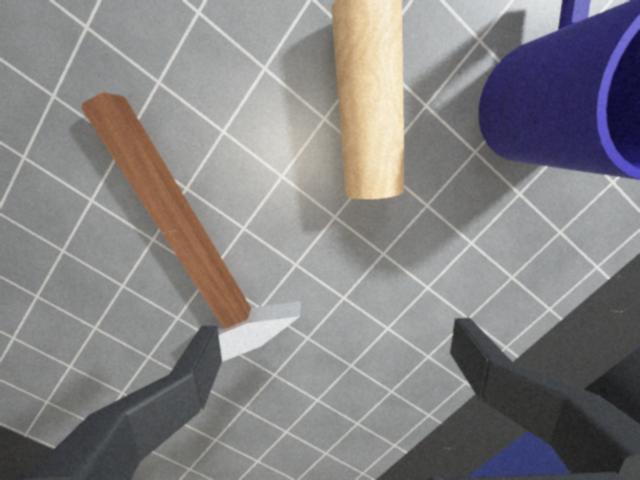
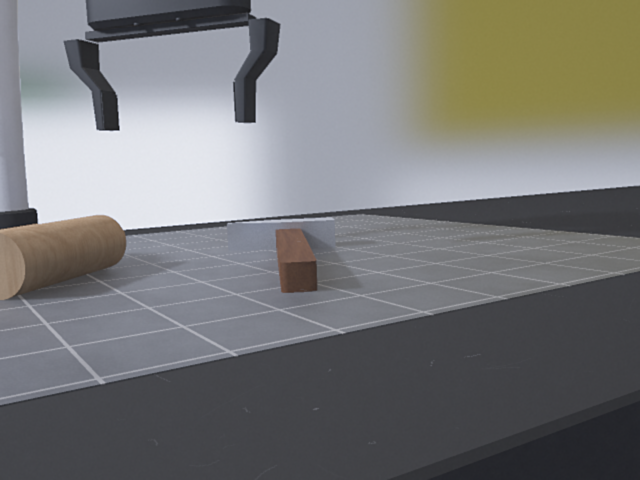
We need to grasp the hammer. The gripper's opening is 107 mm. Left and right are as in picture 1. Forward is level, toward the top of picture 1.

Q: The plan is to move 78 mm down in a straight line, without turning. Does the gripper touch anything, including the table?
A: No.
